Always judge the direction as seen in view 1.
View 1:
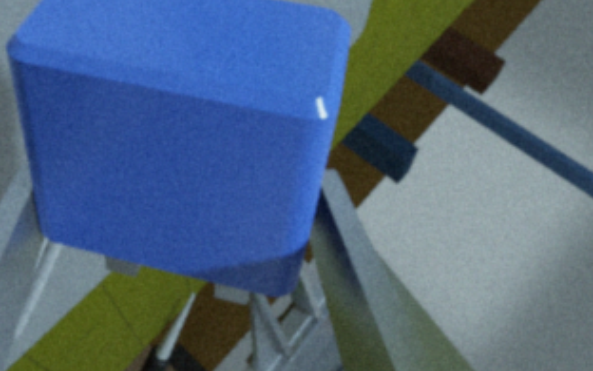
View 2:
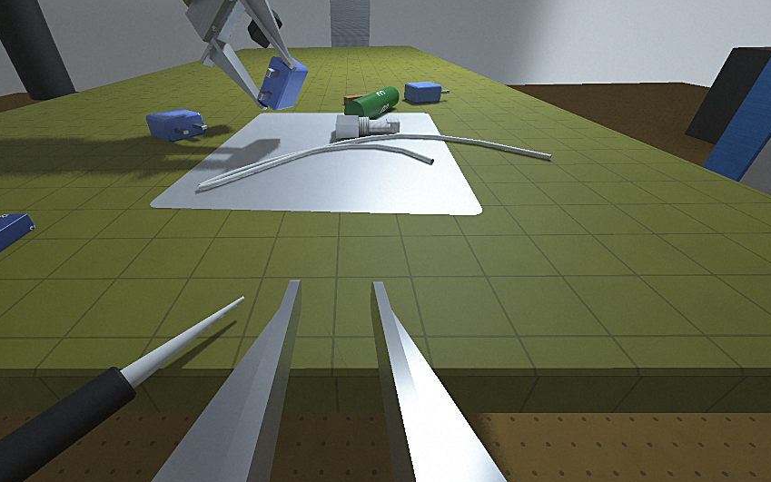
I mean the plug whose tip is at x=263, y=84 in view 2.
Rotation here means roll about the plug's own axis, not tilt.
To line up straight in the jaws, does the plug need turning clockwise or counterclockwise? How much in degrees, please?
Counterclockwise, 15 degrees
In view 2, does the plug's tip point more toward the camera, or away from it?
Toward
